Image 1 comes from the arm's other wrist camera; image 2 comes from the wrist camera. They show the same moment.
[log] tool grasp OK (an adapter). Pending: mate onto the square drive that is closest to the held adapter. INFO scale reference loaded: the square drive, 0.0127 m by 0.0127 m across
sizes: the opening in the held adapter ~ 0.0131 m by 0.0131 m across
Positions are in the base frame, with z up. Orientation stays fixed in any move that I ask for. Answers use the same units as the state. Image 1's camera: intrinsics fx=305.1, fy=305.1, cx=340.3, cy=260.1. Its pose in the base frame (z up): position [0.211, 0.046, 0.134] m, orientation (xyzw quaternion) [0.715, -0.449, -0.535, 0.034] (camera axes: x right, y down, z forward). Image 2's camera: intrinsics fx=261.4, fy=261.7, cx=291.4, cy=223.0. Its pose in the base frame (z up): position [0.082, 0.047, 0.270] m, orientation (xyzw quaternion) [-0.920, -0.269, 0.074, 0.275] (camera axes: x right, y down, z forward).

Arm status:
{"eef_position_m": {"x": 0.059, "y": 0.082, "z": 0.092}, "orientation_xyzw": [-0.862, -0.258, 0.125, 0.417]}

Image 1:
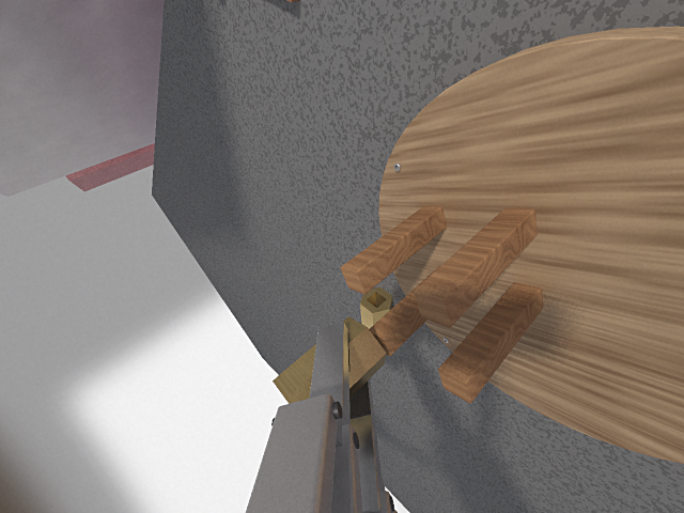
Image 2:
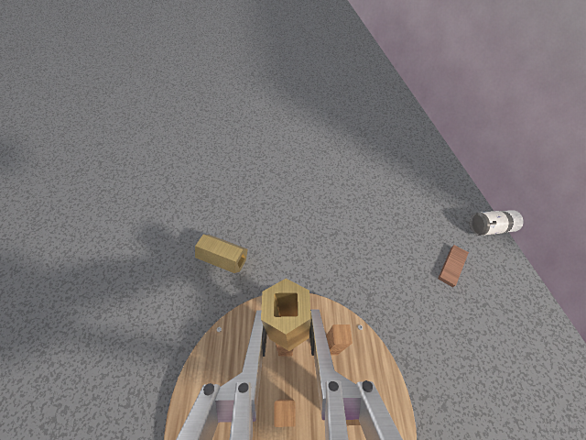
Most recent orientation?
[-0.862, -0.258, 0.125, 0.417]
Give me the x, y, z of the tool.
{"x": 0.059, "y": 0.082, "z": 0.092}
